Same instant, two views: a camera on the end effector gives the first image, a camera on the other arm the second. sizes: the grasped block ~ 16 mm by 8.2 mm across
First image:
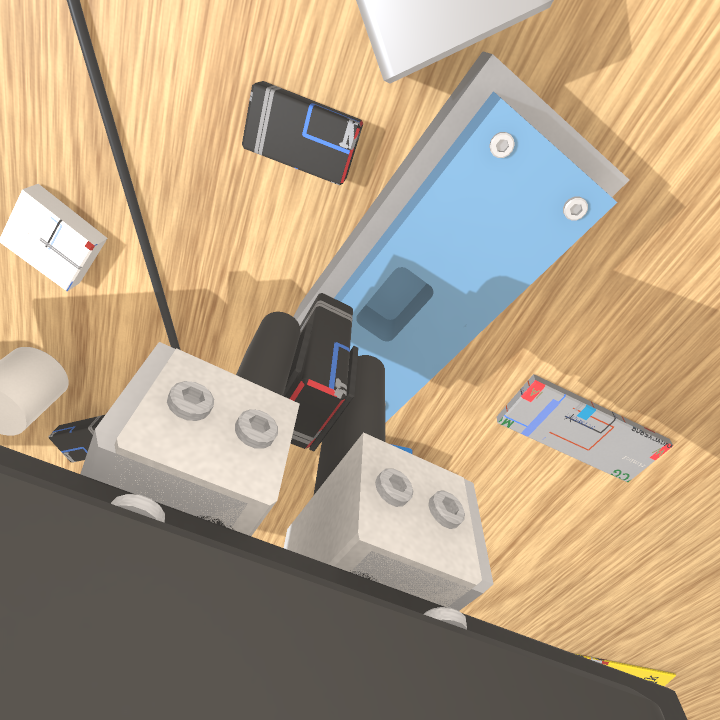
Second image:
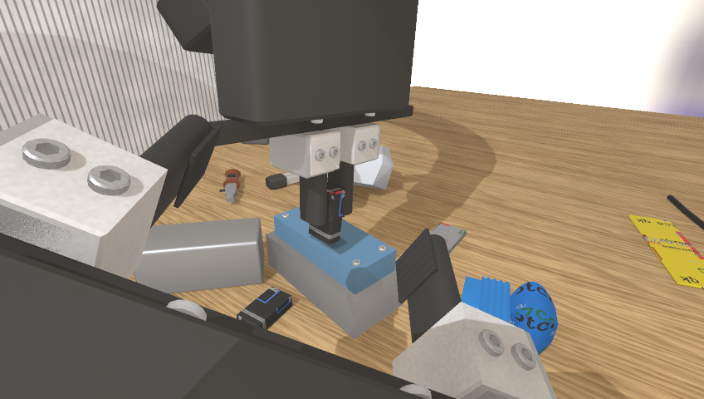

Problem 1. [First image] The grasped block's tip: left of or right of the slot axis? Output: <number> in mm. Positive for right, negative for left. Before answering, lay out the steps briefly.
Tip at (320, 325), slot at (393, 306)
Gap along the axis ≈ 10.6 mm
Pushed straight in, it lands at (329, 303)
Its miss has a component of 62.3 px left
Scale that way ≈ 4.24 px/mm
Offset = 62.3 / 4.24 = 14.7 mm
So: -14.7
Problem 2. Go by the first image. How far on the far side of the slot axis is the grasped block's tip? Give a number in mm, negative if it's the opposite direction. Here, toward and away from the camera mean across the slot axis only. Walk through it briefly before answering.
The first image: tip at (320, 325), slot at (393, 306)
The second image: tip at (323, 237), slot at (331, 239)
Let g be the gap along the axis, d the offset away from the first image's camera, and s the offset to the right in the first image
s ≈ -14.7 mm
In the first image it looks 6.6 mm out along the axis: 0.46 g + 0.88 d + 0.12 s = 6.6
In the second image it looks 1.0 mm out along the axis: 0.84 g - 0.27 d + 0.47 s = 1.0
Solving: g = 10.7 mm, d = 3.9 mm
So: +3.9
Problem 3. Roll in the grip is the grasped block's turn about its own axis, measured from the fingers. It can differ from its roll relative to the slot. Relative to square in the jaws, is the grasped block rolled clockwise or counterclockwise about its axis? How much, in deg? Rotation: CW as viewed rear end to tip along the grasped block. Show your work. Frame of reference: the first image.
Across its tip, its midline runs from (307, 319) to (334, 331)
Square in the fingers, that would run from (307, 318) to (334, 331)
So it's rolled about 0°
So: 0 deg
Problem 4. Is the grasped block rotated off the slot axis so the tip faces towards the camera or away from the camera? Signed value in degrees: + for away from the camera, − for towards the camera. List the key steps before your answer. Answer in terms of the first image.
If it were straight, the grasped block would be seen about 32° from end-on
It's seen about 35° from end-on
Its rear end leans 35 - 32 = 3° away from the camera, so its tip points towards the camera
So: -3
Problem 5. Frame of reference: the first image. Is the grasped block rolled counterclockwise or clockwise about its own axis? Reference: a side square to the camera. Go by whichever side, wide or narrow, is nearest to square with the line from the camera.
Clockwise
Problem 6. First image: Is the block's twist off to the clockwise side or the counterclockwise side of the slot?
counterclockwise
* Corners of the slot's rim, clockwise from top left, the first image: (399, 263), (437, 291), (388, 344), (352, 320)
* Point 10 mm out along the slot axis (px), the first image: (390, 327)
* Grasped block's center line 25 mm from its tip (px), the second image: (328, 192)
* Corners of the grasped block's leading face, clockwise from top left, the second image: (309, 233), (318, 230), (338, 241), (329, 245)
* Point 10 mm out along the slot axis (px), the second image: (331, 224)
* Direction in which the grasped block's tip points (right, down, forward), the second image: [-0.11, 0.92, 0.37]
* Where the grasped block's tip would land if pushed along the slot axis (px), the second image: (324, 254)
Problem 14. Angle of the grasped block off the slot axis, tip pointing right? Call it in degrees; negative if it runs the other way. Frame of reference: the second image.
-6
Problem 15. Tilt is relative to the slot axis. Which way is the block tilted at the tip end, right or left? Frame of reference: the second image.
Left
